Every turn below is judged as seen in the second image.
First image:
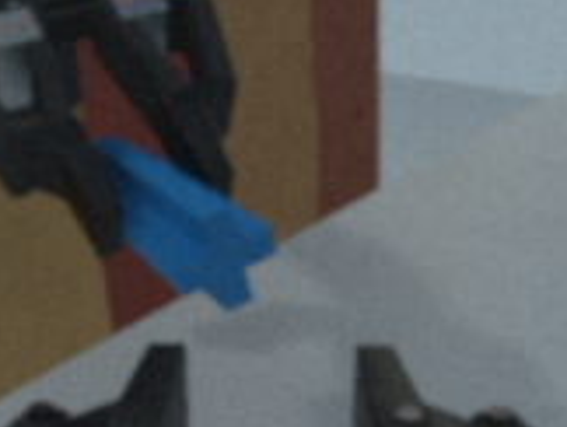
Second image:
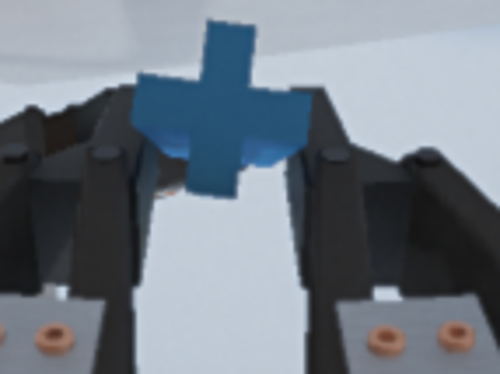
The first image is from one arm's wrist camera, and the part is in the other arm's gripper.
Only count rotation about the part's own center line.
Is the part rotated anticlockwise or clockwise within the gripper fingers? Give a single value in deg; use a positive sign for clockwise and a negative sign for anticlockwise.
+7
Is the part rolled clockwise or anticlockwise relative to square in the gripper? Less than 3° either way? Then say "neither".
Clockwise
